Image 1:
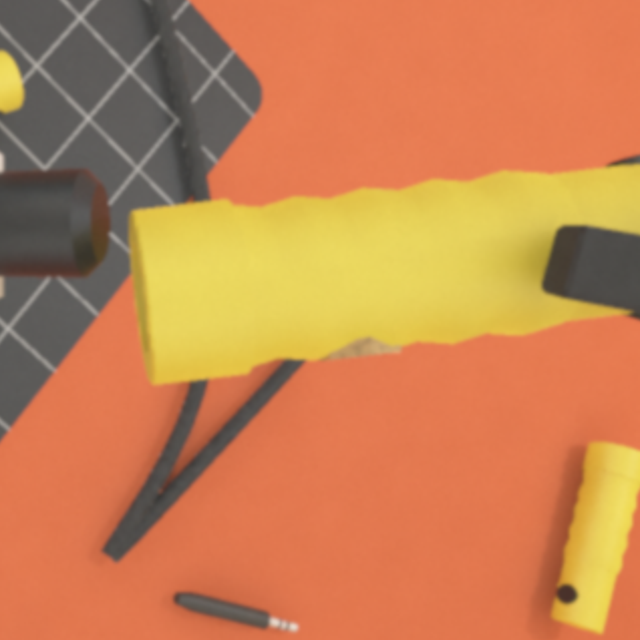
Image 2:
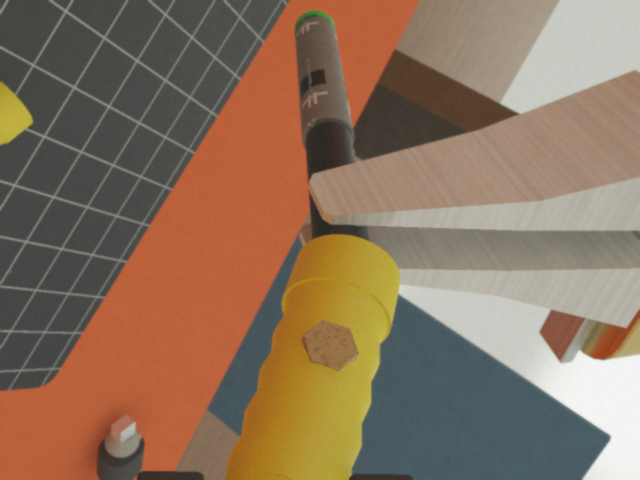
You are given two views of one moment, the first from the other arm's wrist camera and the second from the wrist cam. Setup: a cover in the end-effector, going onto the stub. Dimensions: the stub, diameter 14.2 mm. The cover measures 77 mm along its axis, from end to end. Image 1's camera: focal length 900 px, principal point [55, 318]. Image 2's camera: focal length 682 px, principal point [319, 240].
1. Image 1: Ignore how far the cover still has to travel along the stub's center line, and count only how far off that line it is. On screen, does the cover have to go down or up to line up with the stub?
Up
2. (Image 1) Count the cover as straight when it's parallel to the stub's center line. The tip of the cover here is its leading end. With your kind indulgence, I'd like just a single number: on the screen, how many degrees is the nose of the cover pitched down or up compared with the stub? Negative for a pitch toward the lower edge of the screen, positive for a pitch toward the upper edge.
-7°
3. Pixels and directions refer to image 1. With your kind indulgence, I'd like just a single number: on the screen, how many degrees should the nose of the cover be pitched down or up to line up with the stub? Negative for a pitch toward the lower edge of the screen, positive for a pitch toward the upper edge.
+7°
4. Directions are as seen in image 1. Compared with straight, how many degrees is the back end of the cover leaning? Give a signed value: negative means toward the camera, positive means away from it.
+16°
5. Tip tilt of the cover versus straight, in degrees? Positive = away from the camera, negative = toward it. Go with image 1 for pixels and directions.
-16°
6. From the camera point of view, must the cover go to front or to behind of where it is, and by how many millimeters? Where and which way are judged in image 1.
To front, 1.2 mm
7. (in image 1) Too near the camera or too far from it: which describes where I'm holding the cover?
Too far from it.
